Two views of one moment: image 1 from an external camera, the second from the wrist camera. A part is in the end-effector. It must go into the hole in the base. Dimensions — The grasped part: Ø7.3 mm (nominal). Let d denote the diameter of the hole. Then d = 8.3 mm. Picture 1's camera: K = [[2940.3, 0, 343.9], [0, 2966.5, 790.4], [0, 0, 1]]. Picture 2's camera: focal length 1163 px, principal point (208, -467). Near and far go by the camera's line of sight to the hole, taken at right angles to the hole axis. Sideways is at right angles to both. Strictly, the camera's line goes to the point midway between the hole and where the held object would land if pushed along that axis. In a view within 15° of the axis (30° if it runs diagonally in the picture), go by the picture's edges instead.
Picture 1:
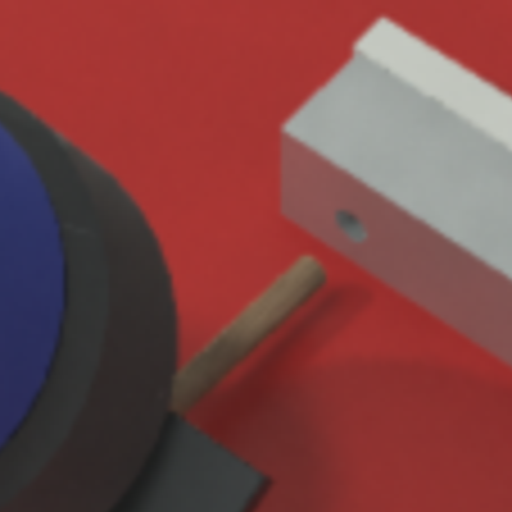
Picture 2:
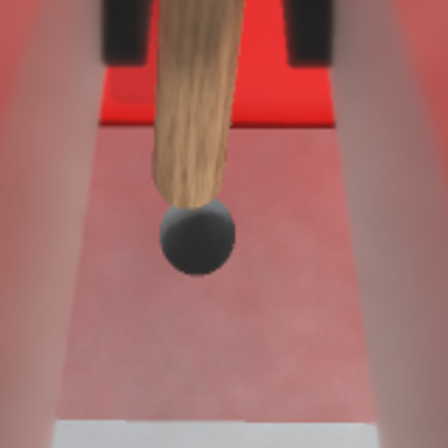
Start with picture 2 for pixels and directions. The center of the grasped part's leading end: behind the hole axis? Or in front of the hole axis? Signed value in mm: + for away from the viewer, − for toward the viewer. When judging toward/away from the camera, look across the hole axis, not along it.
0.3

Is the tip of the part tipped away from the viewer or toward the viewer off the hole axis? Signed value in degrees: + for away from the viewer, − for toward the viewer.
0.2

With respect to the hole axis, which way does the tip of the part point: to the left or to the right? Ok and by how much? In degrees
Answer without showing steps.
Left, 2.9°

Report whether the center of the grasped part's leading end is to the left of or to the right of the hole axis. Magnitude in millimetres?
Left, 0.8 mm
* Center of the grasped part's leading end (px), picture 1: (313, 270)
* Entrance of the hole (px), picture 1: (350, 225)
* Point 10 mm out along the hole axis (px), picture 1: (321, 256)
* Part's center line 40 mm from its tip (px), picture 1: (184, 390)
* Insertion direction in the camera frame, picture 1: [0.62, -0.70, 0.36]
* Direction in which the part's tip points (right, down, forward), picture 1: [0.66, -0.67, 0.35]
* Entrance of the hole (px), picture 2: (197, 233)
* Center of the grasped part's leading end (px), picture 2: (188, 170)
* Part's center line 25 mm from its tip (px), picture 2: (199, 35)
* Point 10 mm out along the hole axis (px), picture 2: (196, 190)
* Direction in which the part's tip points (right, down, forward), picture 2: [-0.05, 0.80, 0.59]
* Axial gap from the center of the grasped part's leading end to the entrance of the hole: 13.5 mm
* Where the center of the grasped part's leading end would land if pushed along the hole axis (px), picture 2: (190, 230)
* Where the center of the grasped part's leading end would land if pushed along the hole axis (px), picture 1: (353, 228)
